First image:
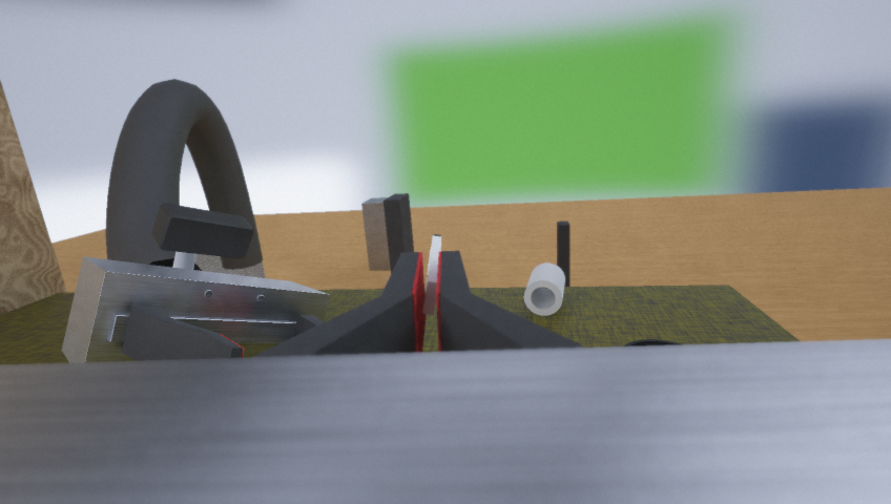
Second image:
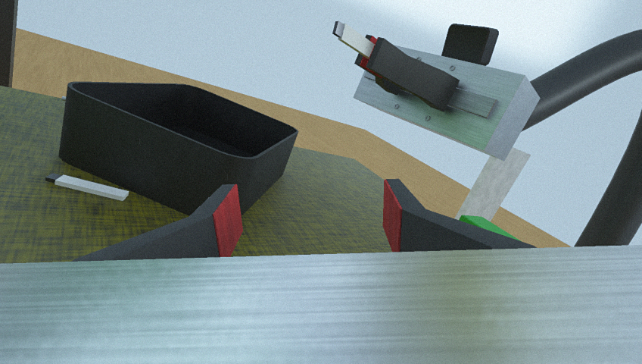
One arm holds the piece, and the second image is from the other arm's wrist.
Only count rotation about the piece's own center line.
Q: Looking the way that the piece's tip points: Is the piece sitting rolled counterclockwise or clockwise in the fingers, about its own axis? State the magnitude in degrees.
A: 11 degrees clockwise
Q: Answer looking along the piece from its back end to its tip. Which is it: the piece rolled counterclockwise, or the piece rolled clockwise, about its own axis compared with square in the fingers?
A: Clockwise
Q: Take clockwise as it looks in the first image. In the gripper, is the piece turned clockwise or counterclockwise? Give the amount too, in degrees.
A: 11 degrees clockwise
